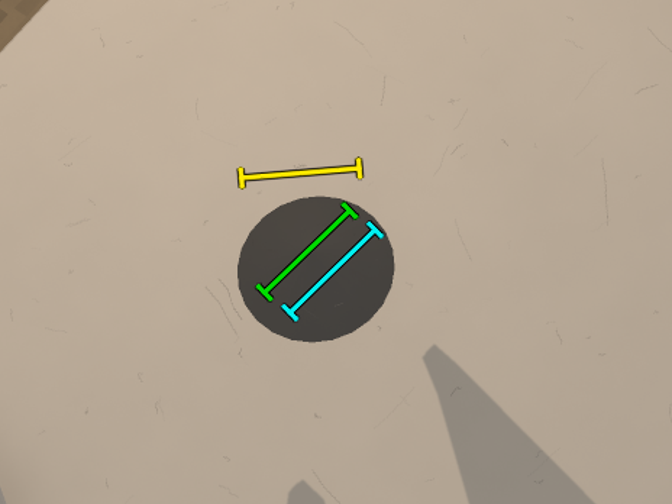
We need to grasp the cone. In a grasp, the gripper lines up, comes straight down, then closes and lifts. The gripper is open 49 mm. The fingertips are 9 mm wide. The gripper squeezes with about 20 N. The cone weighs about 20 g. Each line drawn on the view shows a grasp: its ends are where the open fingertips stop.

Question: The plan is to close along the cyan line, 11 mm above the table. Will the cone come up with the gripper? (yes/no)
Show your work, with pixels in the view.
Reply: Open fingertips: (290, 312) and (375, 229)
Way in: clear.
The fingers overlap it by 5 mm from their tips.
They meet a corner or a slope.
That's too steep for friction to hold.
Answer: no
